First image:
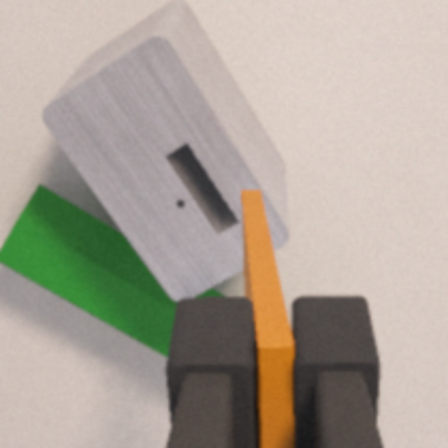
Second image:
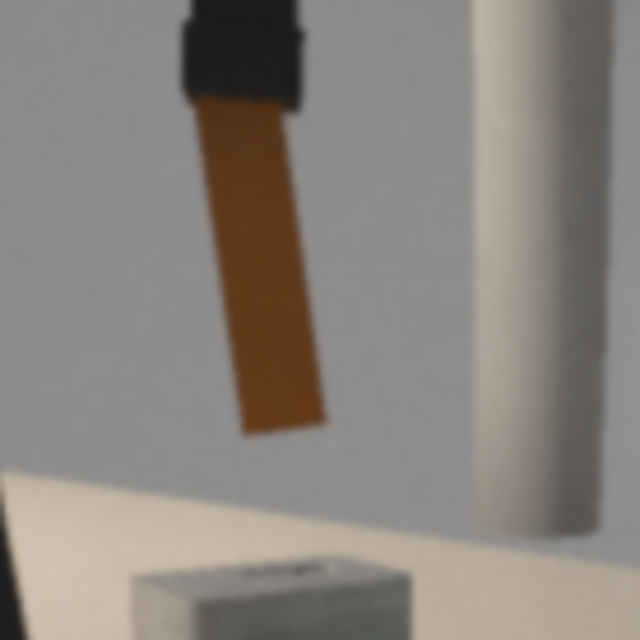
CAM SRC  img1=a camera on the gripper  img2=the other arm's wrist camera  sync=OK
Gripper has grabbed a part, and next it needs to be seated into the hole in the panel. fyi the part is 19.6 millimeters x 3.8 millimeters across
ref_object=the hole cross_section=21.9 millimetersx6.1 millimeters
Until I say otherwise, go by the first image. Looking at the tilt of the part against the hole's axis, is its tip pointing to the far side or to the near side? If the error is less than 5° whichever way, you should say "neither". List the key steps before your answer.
If it were straight, the part would be seen about 22° from end-on
It's seen about 14° from end-on
Its back end leans 22 - 14 = 8° to the near side, so its tip points to the far side
=> far side
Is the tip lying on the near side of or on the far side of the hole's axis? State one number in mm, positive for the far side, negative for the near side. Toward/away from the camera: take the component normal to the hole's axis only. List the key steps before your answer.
The first image: tip at [252, 238], hole at [202, 190]
The second image: tip at [285, 431], hole at [286, 569]
Let g be the gap along the axis, d the offset away from the first image's camera, and s the offset to the right in the first image
s ≈ 11.5 mm
In the first image it looks 7.4 mm out along the axis: 0.33 g + 0.94 d - 0.08 s = 7.4
In the second image it looks 31.6 mm out along the axis: 0.98 g - 0.03 d + 0.17 s = 31.6
Solving: g = 30.2 mm, d = -1.7 mm
=> -1.7
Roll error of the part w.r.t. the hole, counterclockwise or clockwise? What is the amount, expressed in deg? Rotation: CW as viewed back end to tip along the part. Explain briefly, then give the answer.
Across its tip, its midline runs from [242, 238] to [261, 238]
Matched to the hole, that would run from [244, 243] to [260, 233]
So it's rolled about 30° clockwise
=> 30° clockwise
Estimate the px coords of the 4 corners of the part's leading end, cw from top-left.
[241, 189], [260, 189], [262, 285], [244, 286]
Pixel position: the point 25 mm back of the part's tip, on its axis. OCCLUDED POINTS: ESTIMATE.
[256, 272]
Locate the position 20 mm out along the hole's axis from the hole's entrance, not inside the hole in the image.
[197, 222]
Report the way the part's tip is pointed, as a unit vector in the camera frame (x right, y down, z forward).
[-0.06, -0.36, 0.93]
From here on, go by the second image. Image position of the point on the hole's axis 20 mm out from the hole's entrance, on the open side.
[286, 480]
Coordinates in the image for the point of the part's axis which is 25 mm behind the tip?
[269, 321]
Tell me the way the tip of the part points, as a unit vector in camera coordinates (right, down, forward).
[0.14, 0.98, 0.12]
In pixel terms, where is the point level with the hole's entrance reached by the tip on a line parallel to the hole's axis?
[285, 560]
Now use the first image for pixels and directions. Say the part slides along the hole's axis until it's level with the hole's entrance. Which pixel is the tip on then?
[253, 189]
